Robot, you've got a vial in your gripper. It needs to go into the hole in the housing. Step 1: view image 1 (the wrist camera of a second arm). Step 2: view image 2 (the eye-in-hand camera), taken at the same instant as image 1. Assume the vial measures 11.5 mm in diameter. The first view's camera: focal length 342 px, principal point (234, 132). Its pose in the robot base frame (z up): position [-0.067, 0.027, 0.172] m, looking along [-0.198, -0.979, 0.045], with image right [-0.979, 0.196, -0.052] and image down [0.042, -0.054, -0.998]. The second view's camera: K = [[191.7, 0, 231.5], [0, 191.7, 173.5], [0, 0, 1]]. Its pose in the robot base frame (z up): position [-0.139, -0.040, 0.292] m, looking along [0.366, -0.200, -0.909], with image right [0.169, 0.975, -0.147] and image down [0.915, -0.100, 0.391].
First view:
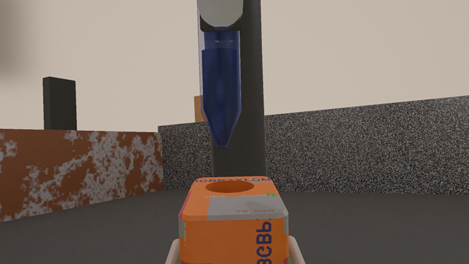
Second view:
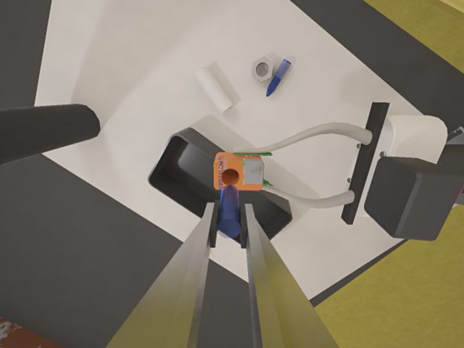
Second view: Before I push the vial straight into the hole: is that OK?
No. Move the vial 0.2 cm nearer to the camera. Then slide it straight in.
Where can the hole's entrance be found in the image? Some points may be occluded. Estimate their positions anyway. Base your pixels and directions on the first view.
(229, 186)
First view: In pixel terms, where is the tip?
(221, 147)
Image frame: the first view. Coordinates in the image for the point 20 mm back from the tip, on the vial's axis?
(219, 76)
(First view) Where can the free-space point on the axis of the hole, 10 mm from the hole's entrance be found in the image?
(228, 151)
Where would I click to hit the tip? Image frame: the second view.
(230, 185)
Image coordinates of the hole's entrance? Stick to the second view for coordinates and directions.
(230, 177)
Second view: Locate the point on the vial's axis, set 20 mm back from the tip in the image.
(229, 200)
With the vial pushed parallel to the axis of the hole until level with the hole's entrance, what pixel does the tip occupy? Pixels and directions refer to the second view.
(230, 179)
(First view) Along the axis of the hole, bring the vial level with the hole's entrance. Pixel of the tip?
(222, 186)
